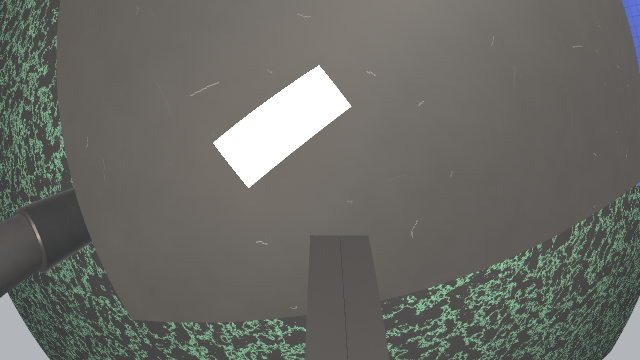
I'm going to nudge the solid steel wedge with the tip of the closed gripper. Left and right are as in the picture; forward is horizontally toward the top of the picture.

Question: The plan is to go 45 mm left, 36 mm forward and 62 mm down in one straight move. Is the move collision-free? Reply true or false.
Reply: false
